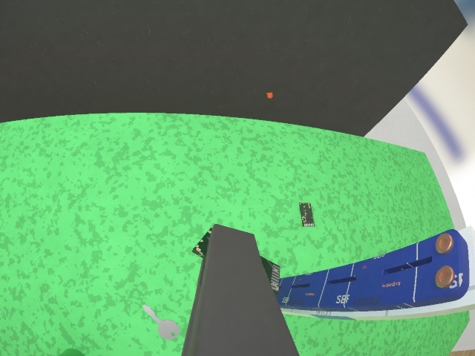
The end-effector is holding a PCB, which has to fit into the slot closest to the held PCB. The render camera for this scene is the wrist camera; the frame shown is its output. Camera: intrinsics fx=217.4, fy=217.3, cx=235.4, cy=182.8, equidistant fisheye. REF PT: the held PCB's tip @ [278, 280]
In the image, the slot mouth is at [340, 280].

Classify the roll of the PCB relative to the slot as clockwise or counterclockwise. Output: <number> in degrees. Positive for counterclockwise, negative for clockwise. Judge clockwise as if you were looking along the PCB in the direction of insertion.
-48
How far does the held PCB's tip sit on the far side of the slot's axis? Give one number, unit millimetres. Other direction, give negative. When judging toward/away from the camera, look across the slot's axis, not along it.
3.9
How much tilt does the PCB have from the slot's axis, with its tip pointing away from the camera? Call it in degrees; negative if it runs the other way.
-6
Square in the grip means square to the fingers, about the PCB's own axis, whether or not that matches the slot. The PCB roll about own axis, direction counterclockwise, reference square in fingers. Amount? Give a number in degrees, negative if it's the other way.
2
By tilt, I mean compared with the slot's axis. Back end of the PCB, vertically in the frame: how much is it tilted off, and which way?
2°, up
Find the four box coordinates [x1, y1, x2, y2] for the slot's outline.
[325, 275, 356, 284]
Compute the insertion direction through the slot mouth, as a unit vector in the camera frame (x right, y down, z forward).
[0.87, 0.49, 0.02]
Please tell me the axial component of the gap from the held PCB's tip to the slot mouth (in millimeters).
26.5 mm
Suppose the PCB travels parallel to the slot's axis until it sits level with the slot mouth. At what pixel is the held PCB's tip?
[325, 300]
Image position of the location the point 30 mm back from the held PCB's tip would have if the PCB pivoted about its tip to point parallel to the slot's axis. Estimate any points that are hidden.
[215, 249]
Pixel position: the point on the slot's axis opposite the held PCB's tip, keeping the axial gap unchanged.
[293, 259]
